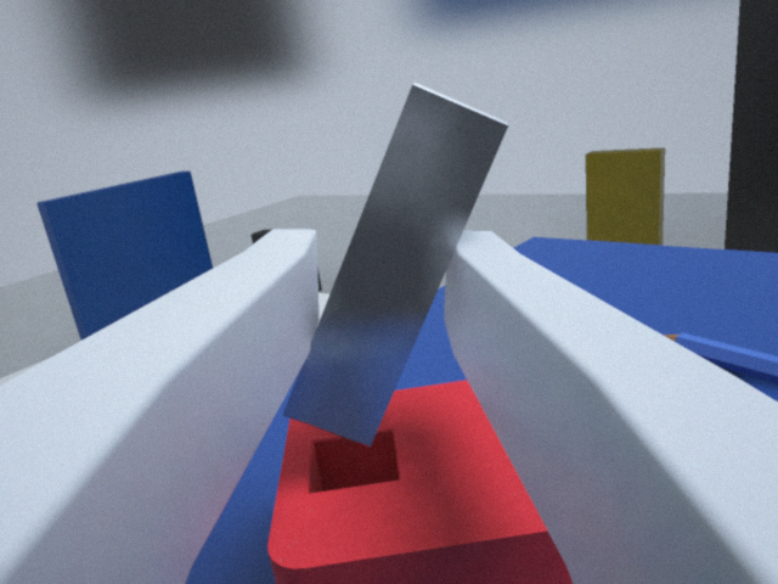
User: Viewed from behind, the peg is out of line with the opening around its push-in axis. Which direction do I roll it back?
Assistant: Counterclockwise

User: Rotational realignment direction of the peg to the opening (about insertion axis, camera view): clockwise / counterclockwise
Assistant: counterclockwise

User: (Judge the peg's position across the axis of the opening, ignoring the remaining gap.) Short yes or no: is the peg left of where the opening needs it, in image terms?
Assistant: Yes

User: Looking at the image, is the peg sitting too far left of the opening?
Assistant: Yes

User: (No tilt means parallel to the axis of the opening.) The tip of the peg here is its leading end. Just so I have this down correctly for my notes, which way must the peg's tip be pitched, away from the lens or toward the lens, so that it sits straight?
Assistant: Away

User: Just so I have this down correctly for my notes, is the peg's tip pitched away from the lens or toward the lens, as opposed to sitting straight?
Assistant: Toward

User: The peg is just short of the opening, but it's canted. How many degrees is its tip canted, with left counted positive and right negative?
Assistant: +30°

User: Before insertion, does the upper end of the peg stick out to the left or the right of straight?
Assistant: right

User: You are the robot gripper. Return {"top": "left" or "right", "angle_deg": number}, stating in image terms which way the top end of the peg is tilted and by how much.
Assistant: {"top": "right", "angle_deg": 30}
